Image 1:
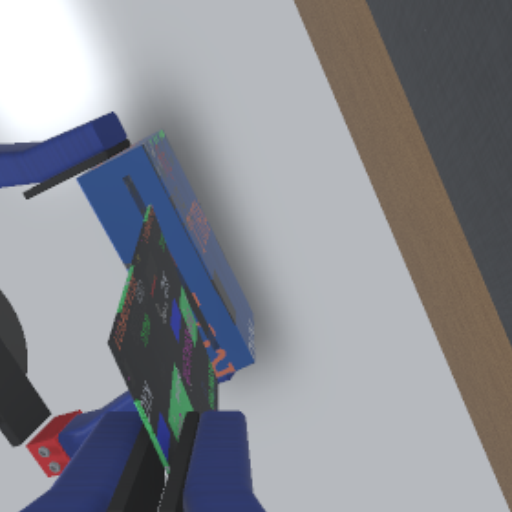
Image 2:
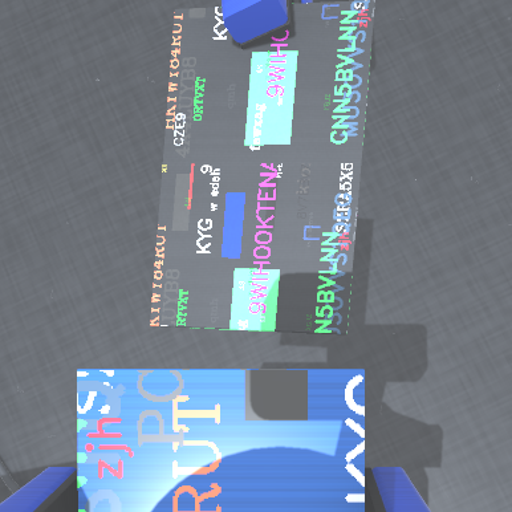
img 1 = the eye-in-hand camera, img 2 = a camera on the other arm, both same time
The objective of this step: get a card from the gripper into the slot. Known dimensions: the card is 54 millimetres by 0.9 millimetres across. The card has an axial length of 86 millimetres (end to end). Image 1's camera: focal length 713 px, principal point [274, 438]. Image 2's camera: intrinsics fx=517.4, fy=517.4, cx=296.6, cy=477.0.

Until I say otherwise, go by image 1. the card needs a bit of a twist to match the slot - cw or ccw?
ccw
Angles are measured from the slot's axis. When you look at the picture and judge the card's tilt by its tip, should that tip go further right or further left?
The tip should go further right.
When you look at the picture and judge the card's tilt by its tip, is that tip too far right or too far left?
The tip is too far left.
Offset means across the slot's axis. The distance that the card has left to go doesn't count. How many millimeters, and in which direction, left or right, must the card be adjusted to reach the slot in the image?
5.6 mm, left
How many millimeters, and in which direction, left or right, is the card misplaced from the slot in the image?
5.6 mm, right
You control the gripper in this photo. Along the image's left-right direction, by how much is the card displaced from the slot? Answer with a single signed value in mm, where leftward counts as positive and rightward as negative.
-5.6 mm
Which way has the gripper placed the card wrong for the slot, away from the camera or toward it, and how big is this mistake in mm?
Away from the camera, 3.9 mm.
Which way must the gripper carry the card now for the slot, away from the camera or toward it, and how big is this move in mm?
Toward the camera, 3.9 mm.
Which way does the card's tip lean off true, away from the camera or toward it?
Toward
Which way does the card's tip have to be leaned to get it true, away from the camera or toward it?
Away
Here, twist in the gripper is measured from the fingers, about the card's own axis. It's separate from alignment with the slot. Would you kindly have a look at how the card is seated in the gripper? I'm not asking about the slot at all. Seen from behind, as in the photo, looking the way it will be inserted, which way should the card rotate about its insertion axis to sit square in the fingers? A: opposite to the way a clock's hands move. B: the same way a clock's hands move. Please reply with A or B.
B
